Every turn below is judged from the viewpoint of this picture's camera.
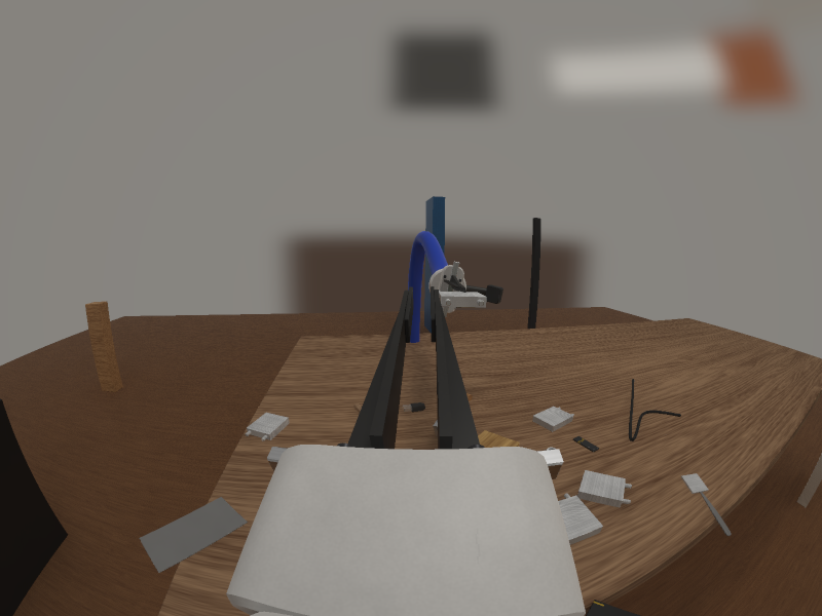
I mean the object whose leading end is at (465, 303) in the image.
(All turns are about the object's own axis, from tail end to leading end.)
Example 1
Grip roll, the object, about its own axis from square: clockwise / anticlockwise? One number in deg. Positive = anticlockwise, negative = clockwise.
12
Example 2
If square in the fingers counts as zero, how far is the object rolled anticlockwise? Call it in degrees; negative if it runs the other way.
12
